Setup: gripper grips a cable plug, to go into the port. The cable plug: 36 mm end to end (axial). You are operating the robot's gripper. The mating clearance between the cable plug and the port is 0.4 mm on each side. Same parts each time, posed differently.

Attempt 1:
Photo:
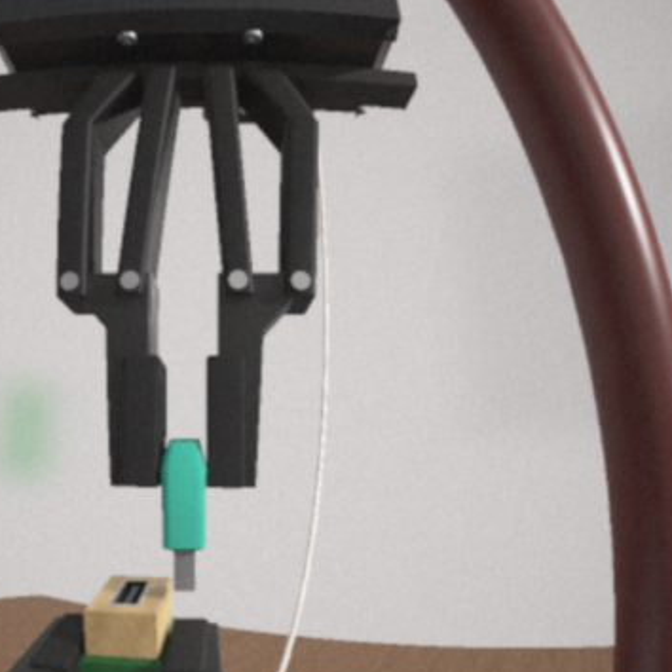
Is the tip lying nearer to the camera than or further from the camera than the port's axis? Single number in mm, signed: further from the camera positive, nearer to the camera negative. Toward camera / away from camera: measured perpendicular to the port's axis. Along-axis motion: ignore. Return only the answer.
1.4
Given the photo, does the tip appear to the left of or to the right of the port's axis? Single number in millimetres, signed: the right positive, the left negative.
13.7
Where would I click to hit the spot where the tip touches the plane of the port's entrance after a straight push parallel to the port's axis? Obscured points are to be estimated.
[185, 589]
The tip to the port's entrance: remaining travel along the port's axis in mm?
2.6 mm

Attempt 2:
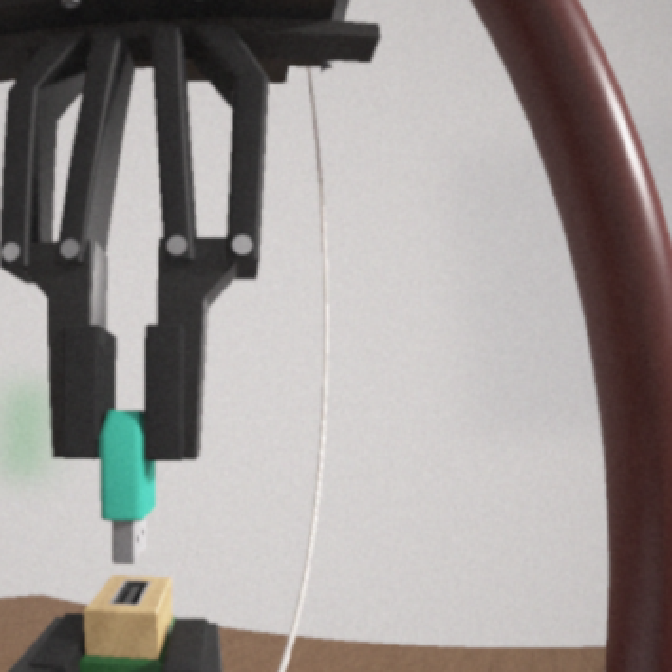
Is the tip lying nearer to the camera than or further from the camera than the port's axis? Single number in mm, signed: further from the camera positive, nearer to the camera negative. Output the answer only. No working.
0.0
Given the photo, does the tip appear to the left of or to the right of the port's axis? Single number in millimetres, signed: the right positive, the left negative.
0.0
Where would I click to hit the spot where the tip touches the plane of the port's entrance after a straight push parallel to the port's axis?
[131, 591]
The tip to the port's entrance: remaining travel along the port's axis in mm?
9.8 mm

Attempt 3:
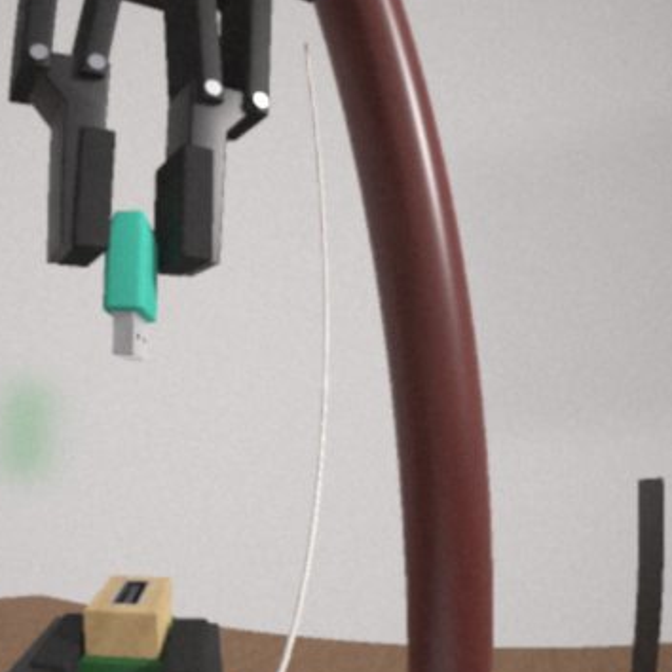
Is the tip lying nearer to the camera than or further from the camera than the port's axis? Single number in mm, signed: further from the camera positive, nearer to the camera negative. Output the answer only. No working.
2.6
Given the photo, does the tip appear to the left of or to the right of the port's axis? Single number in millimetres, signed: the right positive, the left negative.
0.2
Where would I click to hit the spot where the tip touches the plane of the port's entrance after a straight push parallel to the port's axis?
[132, 588]
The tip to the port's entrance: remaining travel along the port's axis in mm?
58.9 mm

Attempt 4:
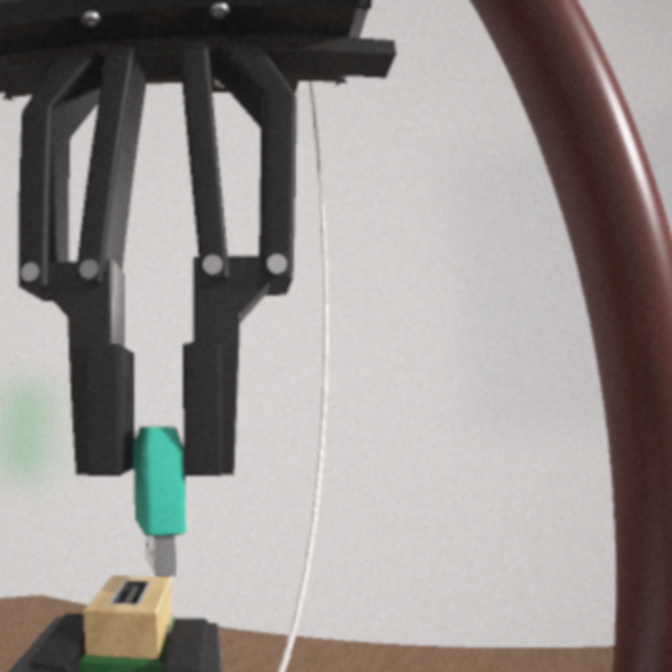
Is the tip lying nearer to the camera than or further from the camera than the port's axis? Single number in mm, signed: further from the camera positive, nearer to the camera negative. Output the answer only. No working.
2.2
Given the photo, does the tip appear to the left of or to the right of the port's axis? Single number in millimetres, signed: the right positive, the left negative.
7.5
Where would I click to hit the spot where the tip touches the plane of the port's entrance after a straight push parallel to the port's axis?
[160, 589]
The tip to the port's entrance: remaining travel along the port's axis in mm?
5.9 mm

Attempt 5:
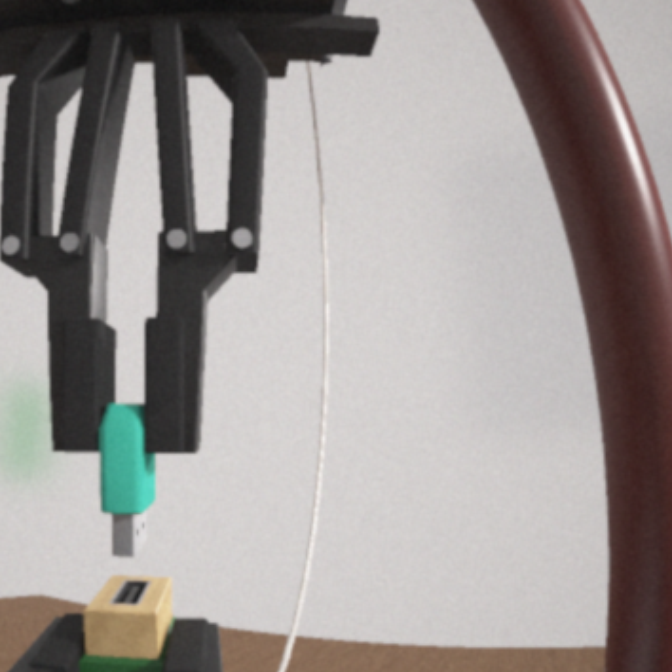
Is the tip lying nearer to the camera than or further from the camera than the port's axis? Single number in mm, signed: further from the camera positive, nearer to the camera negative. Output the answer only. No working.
0.2
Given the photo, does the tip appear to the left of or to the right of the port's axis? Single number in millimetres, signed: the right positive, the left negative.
0.0
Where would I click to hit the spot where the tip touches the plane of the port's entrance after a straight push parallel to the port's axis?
[131, 591]
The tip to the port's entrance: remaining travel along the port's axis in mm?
11.5 mm

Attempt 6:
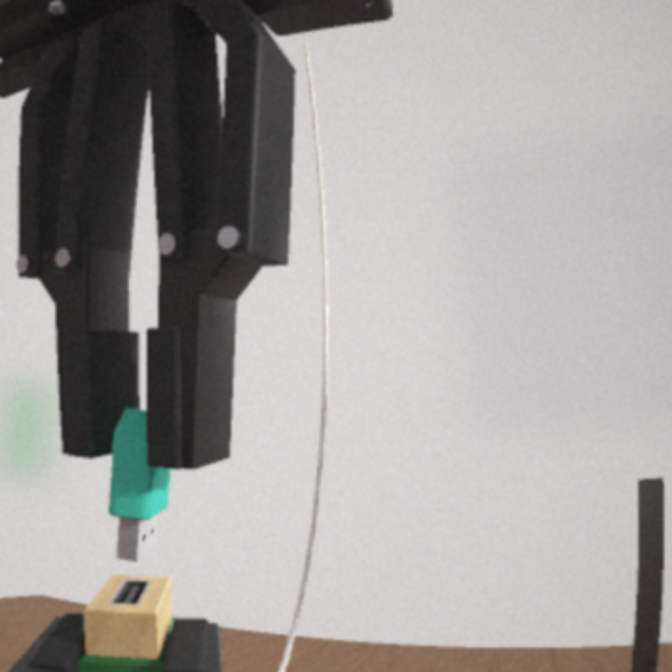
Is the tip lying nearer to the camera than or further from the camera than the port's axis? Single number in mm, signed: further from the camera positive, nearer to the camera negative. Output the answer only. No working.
1.9
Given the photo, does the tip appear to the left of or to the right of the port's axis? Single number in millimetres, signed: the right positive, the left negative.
1.6
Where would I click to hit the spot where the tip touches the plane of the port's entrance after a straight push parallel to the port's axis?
[137, 589]
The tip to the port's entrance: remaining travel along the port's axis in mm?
10.0 mm

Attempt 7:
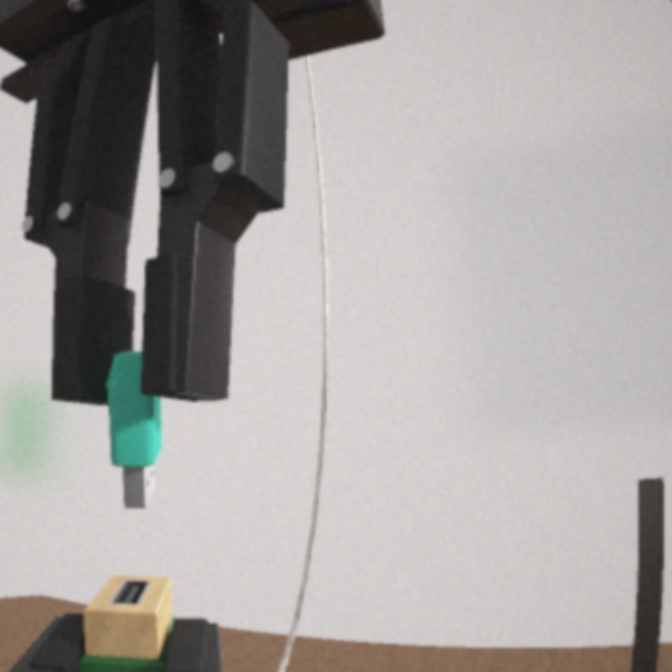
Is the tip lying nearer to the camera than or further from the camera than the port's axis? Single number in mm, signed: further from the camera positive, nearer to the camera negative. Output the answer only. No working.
2.2
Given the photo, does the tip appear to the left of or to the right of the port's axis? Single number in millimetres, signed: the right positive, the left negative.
2.6
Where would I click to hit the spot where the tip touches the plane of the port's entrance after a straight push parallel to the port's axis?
[141, 589]
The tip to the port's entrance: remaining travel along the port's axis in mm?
24.1 mm
